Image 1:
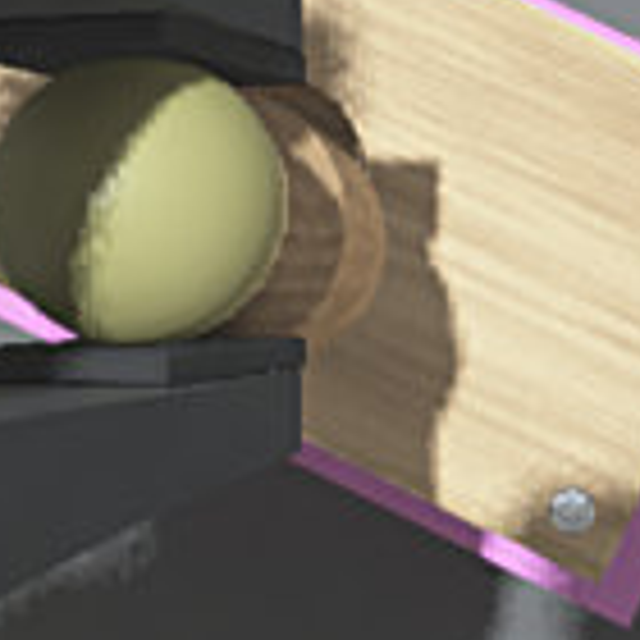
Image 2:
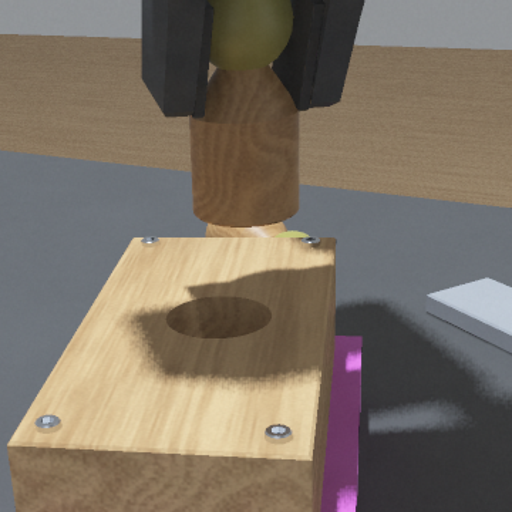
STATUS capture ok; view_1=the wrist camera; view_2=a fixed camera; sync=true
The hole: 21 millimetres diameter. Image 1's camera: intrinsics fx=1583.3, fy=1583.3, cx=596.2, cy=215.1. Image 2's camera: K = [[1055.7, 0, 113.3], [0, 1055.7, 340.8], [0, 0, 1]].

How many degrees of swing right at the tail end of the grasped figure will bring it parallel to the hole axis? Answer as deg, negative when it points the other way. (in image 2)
0
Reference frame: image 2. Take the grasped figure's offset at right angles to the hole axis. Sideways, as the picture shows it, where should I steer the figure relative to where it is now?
Further left
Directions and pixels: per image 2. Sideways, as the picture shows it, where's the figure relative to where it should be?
Too far right
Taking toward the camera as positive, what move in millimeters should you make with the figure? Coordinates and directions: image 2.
7 mm
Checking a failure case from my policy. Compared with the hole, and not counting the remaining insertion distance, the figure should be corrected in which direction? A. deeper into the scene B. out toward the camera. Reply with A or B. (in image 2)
B
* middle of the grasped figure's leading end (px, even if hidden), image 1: [267, 243]
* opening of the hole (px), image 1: [262, 177]
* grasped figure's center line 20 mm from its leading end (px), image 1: [206, 223]
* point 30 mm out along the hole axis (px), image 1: [177, 133]
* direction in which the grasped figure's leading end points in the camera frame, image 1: [0.02, 0.09, 1.00]
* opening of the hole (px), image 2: [218, 316]
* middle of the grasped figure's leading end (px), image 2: [245, 211]
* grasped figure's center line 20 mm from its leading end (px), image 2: [243, 109]
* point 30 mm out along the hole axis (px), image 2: [212, 169]
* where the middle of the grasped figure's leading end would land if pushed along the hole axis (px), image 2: [248, 301]
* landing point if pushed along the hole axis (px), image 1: [310, 258]
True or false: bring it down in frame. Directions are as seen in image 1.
False
